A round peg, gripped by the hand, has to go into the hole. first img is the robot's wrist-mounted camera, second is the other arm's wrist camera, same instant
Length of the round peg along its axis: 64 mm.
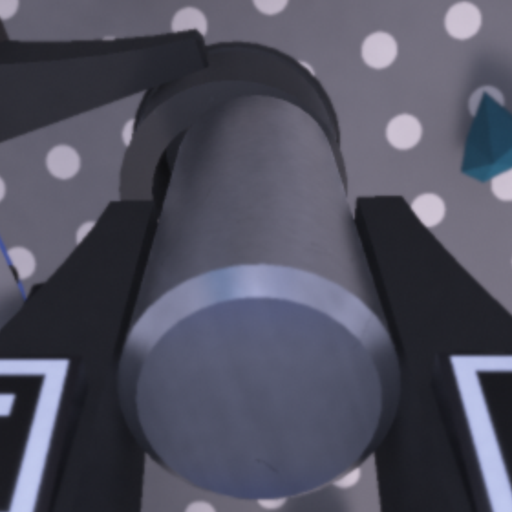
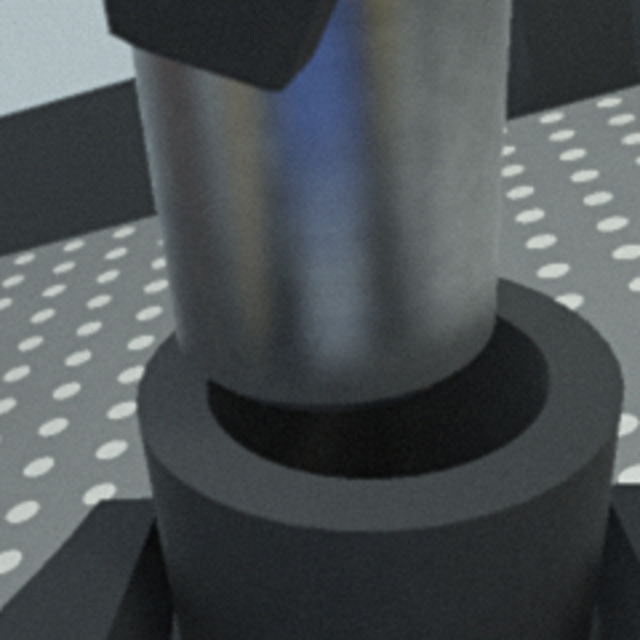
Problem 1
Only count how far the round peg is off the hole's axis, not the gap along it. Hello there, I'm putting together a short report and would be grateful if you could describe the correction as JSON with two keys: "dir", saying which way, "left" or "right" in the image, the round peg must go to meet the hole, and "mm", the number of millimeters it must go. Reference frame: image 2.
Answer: {"dir": "right", "mm": 3.2}
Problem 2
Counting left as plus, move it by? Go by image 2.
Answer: -3.2 mm
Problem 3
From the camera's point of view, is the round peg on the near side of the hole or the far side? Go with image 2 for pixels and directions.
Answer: The far side.
